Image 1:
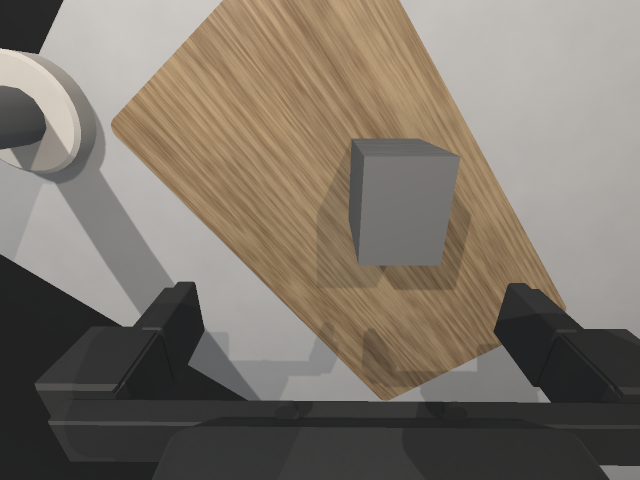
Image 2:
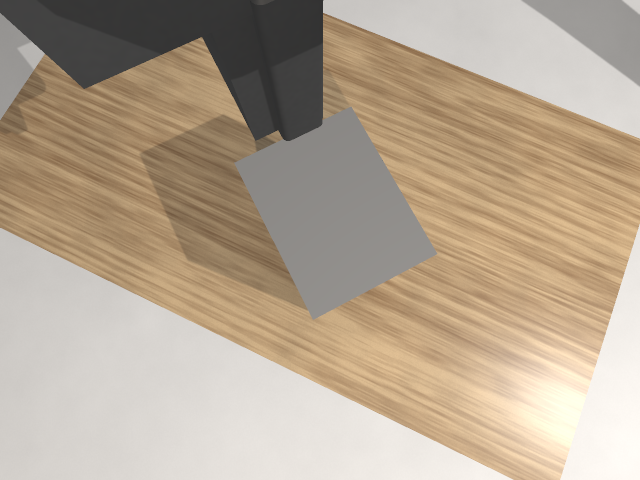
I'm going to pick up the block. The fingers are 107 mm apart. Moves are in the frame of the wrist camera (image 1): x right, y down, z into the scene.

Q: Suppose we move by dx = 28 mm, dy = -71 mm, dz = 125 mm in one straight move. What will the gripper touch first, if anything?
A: The block
